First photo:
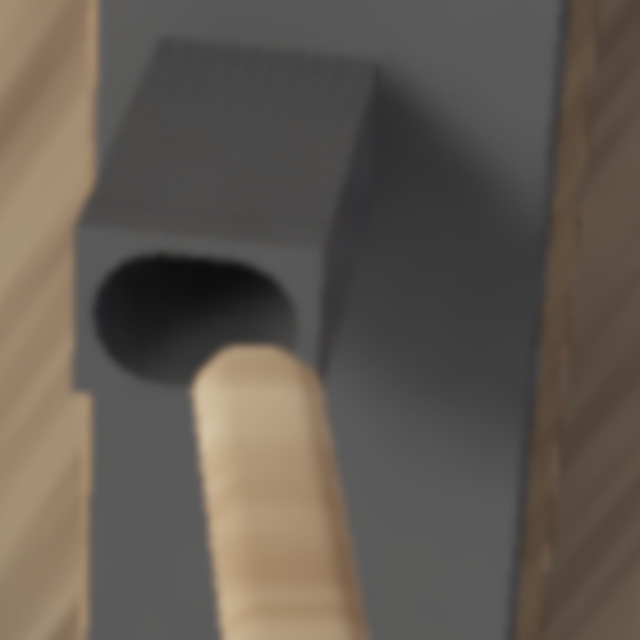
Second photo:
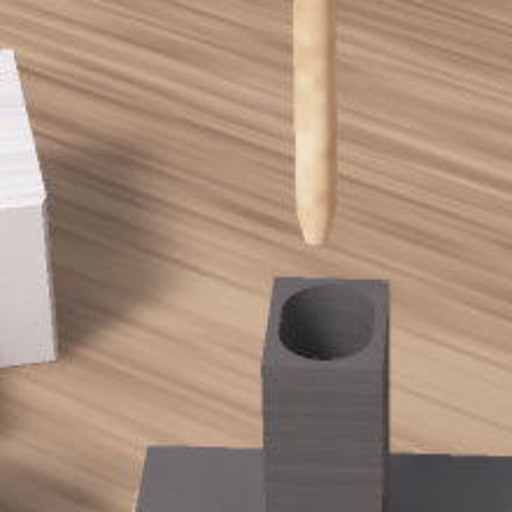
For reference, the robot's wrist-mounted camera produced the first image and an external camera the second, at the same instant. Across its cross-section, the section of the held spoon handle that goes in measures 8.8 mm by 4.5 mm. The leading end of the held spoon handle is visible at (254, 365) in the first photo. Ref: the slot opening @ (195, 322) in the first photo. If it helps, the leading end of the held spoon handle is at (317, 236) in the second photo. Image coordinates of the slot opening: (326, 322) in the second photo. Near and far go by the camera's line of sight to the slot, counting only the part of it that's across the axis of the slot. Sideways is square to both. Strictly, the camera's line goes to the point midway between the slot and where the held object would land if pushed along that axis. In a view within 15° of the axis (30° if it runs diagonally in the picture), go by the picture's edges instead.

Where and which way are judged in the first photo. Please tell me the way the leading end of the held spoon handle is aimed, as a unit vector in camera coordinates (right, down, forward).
[-0.21, -0.46, 0.86]
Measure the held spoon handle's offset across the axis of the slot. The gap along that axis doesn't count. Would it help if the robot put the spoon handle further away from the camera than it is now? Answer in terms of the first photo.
Yes
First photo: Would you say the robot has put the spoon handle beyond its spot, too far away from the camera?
No
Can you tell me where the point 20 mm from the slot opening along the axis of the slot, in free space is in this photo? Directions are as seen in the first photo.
(149, 451)
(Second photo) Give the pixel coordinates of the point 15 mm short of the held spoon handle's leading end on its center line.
(316, 114)
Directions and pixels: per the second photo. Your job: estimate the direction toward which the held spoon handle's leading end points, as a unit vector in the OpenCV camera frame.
[0.00, 0.92, 0.39]
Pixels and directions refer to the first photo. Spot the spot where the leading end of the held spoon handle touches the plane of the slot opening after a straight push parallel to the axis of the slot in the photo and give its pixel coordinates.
(270, 313)
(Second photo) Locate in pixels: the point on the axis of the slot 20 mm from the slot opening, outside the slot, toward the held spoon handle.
(325, 177)
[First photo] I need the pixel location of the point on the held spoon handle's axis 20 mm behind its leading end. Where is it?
(274, 500)
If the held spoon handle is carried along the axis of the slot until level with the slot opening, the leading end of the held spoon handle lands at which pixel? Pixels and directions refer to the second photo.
(318, 295)
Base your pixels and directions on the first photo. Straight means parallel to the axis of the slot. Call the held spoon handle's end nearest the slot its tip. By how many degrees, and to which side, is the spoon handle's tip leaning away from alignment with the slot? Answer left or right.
11 degrees, left
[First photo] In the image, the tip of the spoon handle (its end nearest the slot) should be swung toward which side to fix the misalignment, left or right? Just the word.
right
